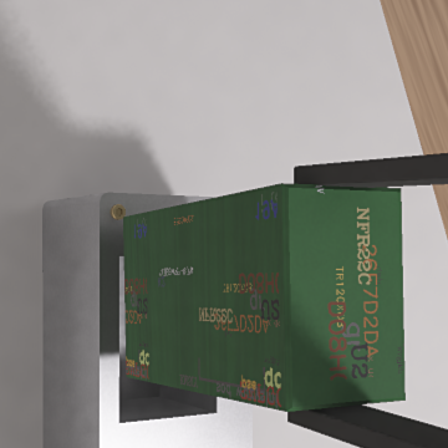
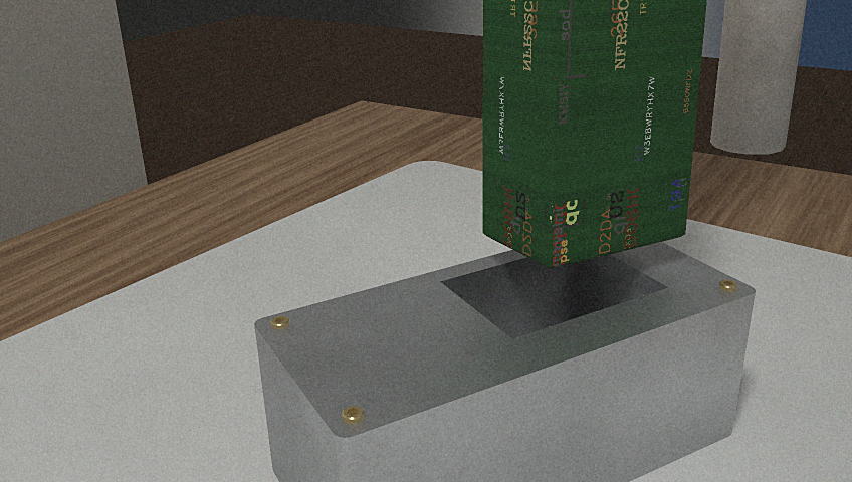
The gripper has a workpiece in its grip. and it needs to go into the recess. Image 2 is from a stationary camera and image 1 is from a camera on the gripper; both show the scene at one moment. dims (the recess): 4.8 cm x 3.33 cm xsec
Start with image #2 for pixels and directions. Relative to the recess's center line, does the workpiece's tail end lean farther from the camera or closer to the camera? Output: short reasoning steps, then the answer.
If it were straight, the workpiece would be seen about 66° from end-on
It's seen about 71° from end-on
Its tail end leans 71 - 66 = 5° farther from the camera, so its leading end points closer to the camera
Final answer: Farther
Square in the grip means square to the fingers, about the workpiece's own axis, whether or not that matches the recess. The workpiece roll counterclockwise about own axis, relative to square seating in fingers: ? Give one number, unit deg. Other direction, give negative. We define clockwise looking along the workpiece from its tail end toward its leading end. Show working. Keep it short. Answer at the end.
Across its leading end, its midline runs from (517, 251) to (643, 223)
Square in the fingers, that would run from (517, 251) to (643, 223)
So it's rolled about 0°
Final answer: 0
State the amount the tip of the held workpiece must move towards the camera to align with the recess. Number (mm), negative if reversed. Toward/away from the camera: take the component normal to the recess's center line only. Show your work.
Image #2: leading end at (582, 236), recess at (552, 284)
Image #1: leading end at (171, 295), recess at (169, 337)
Let g be the gap along the axis, d the offset away from image #2's camera, and s the offset to the right in image #2
s ≈ 7.1 mm
In image #2 it looks 13.0 mm out along the axis: 0.89 g + 0.46 d - 0.01 s = 13.0
In image #1 it looks -1.6 mm out along the axis: 0.5 g - 0.76 d + 0.41 s = -1.6
Solving: g = 8.7 mm, d = 11.6 mm
Final answer: +11.6
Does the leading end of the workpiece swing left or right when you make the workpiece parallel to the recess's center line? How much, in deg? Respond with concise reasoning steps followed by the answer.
Leading end at (582, 236)
50 mm back along its center line: (592, 44)
If it were straight, that would be at (594, 46)
The difference has a component of 2.8 px left
At about 4.22 px/mm, that's 2.8 / 4.22 = 0.7 mm
Its tail end leans asin(0.7 / 50) = 1° that way, so its leading end points right
Final answer: Left, 1°
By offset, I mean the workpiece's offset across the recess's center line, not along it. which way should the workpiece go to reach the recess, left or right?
left
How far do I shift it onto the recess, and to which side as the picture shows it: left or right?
7.1 mm to the left
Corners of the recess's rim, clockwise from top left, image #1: (119, 256), (217, 256), (216, 413), (119, 423)
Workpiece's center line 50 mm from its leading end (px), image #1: (263, 295)
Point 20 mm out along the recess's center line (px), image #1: (205, 343)
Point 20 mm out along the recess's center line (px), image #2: (556, 213)
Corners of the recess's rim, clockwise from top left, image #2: (440, 281), (585, 241), (668, 287), (512, 339)
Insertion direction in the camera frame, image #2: [0.02, 0.91, 0.42]
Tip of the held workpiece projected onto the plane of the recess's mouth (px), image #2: (581, 266)
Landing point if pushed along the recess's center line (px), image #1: (156, 294)
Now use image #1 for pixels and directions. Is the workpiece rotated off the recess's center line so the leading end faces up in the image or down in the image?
Down
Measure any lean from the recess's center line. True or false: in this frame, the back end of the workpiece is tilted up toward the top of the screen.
True
